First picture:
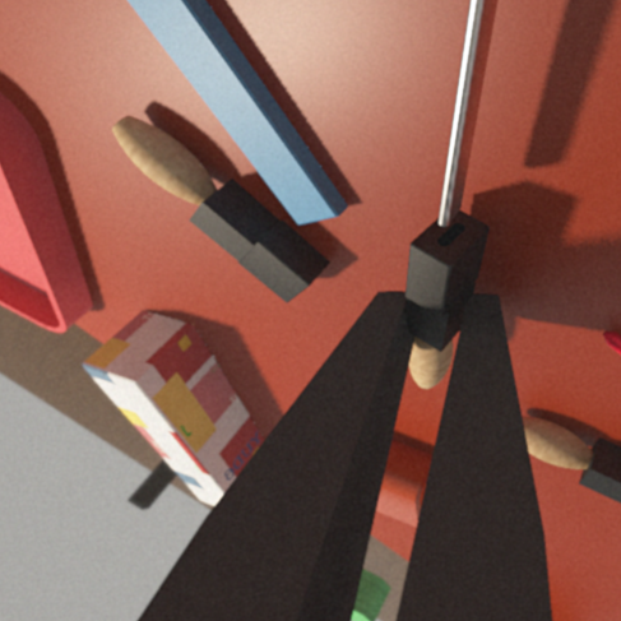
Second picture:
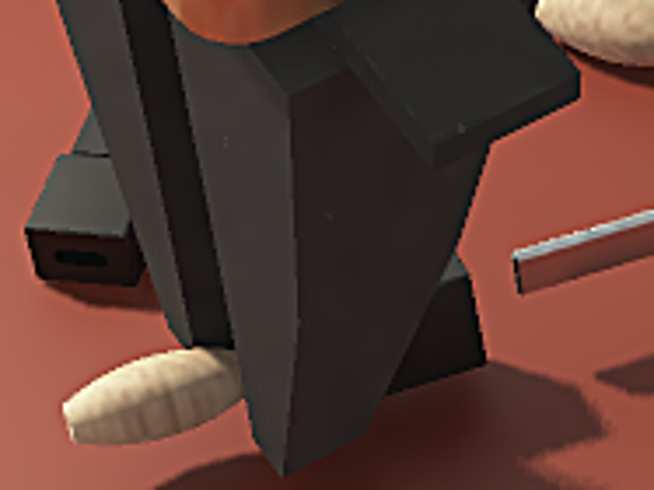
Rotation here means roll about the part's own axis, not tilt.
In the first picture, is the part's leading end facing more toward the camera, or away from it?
Toward

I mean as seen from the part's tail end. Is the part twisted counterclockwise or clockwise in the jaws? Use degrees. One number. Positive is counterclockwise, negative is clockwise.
26

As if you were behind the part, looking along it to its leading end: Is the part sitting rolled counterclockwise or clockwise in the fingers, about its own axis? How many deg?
Counterclockwise, 26°
